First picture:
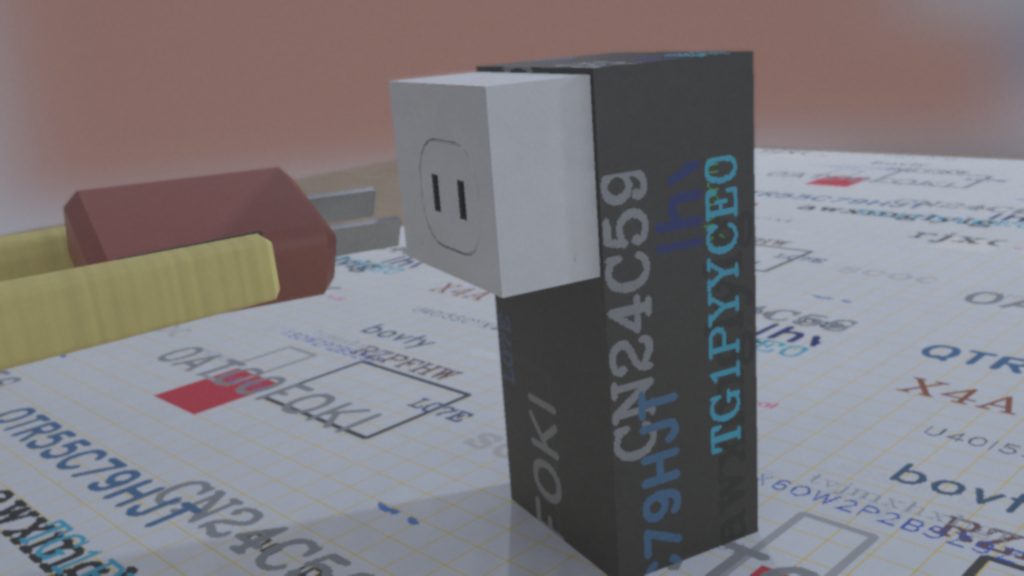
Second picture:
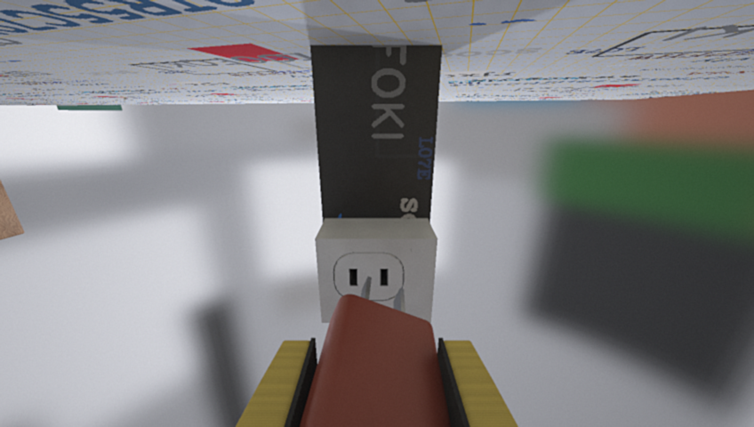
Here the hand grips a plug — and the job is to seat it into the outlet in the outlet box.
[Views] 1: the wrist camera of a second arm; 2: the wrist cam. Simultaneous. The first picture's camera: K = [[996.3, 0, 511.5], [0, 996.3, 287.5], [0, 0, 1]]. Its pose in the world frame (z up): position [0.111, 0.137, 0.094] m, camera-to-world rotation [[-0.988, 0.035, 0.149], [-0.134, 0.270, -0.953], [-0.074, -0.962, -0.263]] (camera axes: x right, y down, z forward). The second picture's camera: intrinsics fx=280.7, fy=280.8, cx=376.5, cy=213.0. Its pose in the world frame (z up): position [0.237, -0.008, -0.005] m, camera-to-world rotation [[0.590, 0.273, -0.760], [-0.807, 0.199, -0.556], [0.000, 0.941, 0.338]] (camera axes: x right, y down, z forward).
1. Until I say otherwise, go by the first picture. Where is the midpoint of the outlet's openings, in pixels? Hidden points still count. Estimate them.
(448, 196)
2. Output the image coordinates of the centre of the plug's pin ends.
(386, 215)
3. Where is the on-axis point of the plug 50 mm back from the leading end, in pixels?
(137, 253)
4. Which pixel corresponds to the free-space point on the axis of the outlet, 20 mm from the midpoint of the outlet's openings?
(358, 211)
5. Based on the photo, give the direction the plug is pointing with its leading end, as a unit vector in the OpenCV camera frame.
[0.85, -0.17, 0.49]
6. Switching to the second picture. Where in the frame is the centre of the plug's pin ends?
(382, 288)
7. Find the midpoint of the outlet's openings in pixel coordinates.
(368, 277)
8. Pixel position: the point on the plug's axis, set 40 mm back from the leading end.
(377, 391)
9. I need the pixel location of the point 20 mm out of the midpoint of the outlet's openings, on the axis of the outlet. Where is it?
(367, 309)
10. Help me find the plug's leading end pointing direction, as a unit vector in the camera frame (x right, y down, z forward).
[0.05, -0.36, 0.93]
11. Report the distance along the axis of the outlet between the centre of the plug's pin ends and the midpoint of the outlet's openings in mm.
12.1 mm
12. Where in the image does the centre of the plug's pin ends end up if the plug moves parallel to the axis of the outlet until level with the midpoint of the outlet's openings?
(382, 271)
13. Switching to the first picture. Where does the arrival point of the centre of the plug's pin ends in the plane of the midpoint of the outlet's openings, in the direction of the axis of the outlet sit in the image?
(439, 207)
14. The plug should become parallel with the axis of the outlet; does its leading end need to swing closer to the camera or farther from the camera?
Closer
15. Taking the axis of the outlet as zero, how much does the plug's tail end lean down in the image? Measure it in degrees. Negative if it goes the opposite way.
-1
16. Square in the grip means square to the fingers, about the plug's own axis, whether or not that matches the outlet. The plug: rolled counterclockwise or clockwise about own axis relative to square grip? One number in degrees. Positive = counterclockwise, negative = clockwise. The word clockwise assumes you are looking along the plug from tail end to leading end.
-22
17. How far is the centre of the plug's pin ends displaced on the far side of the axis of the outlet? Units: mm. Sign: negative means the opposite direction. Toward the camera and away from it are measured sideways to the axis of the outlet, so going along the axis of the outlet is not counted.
6.0
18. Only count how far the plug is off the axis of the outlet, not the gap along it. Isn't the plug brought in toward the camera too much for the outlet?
No
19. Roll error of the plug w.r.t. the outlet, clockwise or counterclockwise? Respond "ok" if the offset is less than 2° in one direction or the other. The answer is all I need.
Clockwise
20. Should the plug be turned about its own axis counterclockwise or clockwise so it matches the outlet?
Counterclockwise
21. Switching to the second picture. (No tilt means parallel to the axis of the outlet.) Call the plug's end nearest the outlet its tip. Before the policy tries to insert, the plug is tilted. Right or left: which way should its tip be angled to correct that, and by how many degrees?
Left, 3 degrees
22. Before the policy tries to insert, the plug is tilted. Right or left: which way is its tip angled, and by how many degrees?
Right, 3 degrees
